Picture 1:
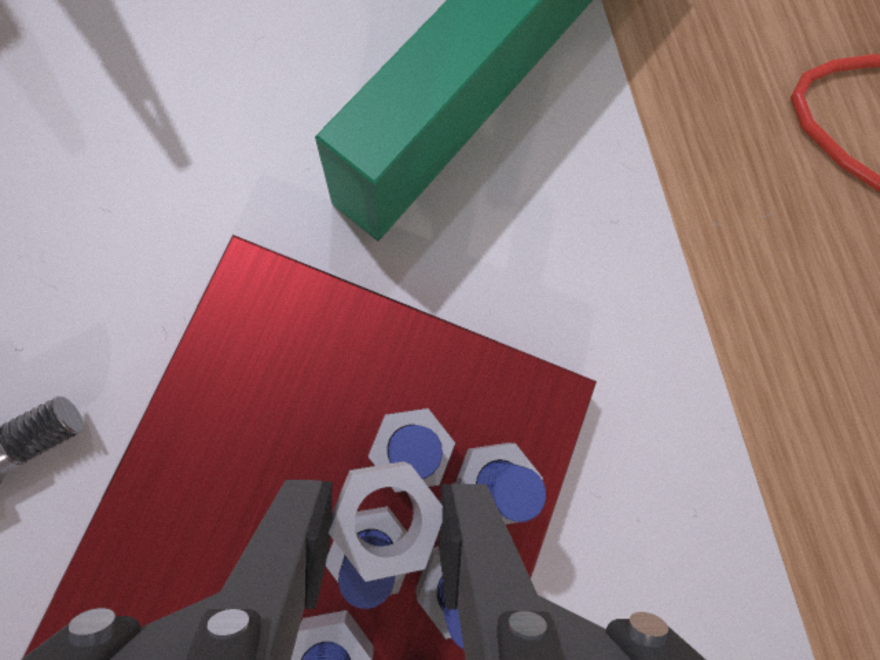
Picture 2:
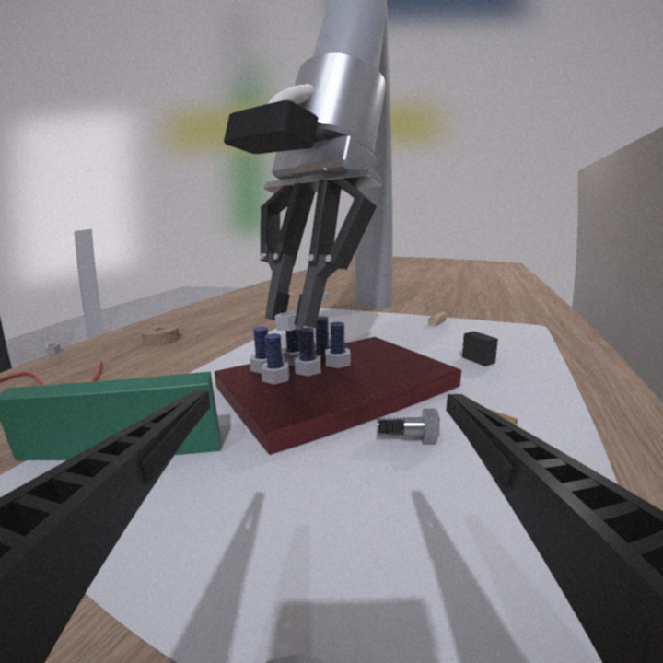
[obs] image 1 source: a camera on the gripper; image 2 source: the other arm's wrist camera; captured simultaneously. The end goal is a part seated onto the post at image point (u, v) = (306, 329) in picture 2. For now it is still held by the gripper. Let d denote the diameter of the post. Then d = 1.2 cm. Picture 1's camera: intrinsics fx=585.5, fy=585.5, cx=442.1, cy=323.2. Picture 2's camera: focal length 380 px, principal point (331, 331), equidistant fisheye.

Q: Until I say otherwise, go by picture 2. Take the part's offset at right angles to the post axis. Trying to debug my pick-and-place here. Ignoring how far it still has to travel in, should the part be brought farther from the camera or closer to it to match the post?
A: Farther
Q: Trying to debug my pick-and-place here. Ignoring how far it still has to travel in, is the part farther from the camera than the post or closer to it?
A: Closer
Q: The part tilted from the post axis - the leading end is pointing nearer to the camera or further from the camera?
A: Nearer
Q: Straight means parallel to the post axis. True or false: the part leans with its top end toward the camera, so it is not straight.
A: False
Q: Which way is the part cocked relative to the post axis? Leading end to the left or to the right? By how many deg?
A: 5° right
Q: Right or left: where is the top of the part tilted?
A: left
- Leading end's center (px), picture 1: (382, 513)
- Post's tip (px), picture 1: (366, 578)
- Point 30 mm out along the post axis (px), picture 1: (359, 626)
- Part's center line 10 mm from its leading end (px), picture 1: (388, 521)
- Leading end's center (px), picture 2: (290, 327)
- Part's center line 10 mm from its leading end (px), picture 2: (289, 314)
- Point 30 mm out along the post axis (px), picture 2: (304, 289)
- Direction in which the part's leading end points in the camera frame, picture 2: [0.11, 0.97, 0.20]
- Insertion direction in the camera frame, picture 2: [0.02, 0.96, 0.28]
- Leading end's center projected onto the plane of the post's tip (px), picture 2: (291, 333)
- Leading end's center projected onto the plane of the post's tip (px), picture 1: (382, 511)
